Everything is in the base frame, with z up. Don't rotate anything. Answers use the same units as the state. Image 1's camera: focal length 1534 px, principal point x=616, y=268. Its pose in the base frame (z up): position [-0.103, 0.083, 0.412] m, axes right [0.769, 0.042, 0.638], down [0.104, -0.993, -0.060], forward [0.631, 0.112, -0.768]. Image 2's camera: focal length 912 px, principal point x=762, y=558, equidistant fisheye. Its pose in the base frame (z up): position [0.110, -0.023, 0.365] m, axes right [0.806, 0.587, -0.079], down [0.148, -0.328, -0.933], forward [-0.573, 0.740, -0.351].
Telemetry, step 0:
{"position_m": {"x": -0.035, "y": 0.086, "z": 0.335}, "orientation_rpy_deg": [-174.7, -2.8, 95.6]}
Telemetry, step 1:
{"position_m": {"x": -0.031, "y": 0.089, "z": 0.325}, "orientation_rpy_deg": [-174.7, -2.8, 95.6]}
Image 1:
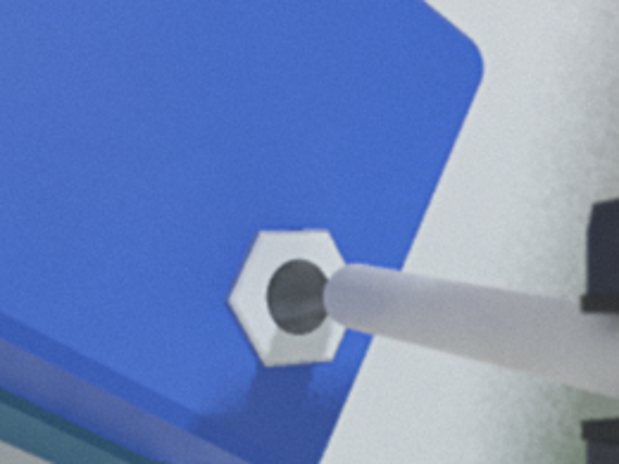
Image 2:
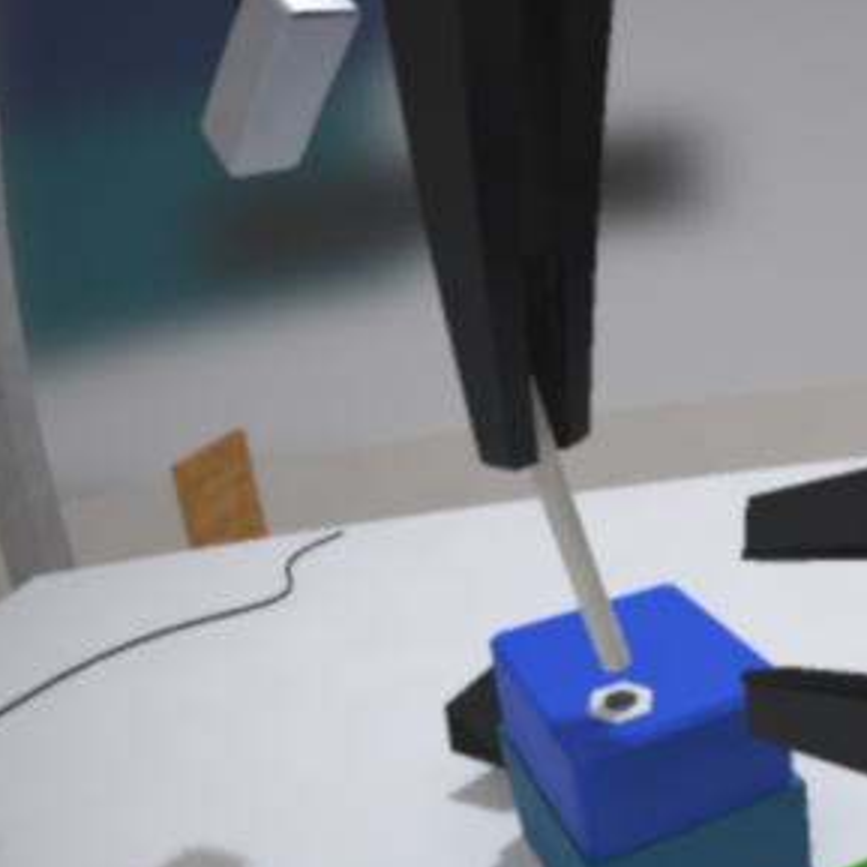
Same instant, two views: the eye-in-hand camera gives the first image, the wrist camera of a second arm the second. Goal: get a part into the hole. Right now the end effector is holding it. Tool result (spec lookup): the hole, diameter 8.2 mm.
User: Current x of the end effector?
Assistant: -0.031

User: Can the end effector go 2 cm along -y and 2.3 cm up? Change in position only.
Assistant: {"x": 0.000, "y": -0.020, "z": 0.023}

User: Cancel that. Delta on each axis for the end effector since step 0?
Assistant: {"x": 0.004, "y": 0.003, "z": -0.010}

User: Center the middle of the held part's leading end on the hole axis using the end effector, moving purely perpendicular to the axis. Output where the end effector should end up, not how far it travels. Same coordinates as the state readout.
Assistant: {"x": -0.031, "y": 0.089, "z": 0.325}
